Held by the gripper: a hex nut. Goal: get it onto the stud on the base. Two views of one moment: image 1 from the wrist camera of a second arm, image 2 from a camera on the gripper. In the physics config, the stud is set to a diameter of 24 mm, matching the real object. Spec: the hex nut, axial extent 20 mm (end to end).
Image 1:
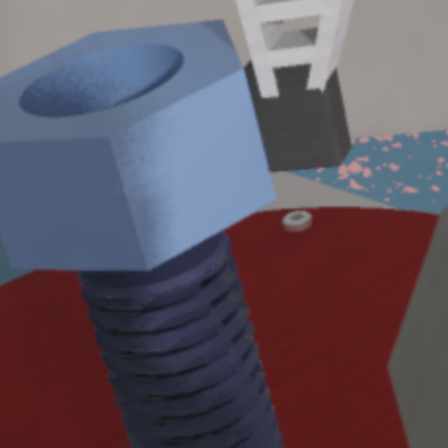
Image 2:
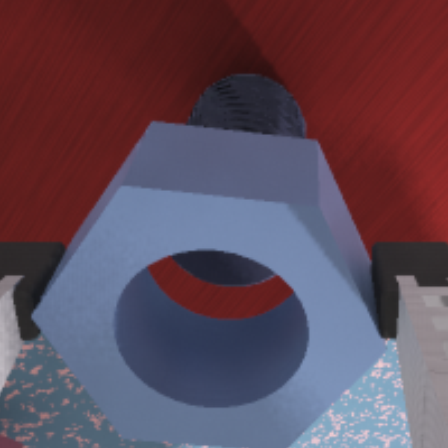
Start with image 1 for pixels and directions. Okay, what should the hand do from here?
It's lined up and straight, so guide it straight on.
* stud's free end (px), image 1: (150, 250)
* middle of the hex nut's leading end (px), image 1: (136, 204)
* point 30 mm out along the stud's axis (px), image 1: (97, 68)
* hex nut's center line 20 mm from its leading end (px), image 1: (101, 82)
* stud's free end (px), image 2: (230, 227)
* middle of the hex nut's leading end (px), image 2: (226, 252)
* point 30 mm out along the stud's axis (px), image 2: (210, 343)
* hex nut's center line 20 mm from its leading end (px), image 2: (212, 332)
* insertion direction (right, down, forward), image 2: [-0.01, -0.52, 0.85]
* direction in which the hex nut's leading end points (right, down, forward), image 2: [-0.01, -0.52, 0.85]
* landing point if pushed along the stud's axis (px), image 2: (230, 227)
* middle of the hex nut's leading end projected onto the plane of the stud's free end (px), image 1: (150, 249)
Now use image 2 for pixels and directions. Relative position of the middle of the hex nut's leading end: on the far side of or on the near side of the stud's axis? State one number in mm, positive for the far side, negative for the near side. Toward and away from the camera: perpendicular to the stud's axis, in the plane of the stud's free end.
-0.1
